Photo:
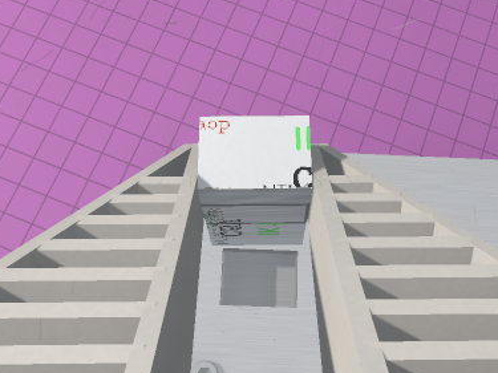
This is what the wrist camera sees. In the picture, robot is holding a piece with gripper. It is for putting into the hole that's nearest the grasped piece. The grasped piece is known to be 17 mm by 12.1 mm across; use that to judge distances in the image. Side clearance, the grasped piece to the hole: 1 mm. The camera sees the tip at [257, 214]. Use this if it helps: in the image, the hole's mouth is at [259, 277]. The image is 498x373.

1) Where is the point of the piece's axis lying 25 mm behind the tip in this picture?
[255, 161]

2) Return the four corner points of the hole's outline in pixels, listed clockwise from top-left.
[222, 247], [297, 250], [297, 307], [219, 305]

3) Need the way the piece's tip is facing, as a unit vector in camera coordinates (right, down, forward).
[0.00, 0.43, 0.90]

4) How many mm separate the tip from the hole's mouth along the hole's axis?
Hard to tell from nearly end-on: about 34 to 51 mm. A look from the side would help.

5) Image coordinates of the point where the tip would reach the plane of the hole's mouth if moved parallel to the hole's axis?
[251, 248]

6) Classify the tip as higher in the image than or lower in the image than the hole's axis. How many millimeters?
Higher, 7.1 mm

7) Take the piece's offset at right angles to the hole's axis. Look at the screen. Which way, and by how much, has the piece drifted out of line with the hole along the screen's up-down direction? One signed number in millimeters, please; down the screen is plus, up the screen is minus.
-7.1 mm

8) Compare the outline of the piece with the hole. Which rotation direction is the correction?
Clockwise

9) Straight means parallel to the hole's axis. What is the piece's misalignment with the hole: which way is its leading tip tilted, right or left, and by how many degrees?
Right, 3 degrees

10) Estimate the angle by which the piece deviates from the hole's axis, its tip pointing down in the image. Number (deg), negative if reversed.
7

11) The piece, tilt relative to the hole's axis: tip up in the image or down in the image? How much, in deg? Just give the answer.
Down, 7 deg

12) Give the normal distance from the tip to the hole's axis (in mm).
7.4 mm
